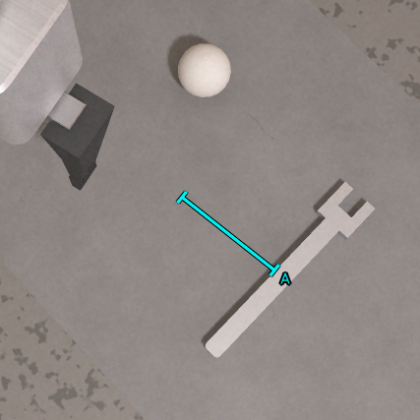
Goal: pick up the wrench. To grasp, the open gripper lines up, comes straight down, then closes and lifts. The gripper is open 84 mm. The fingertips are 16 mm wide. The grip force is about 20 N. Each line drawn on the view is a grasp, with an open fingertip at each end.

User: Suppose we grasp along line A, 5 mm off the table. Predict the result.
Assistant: A finger hits the wrench on the way in.
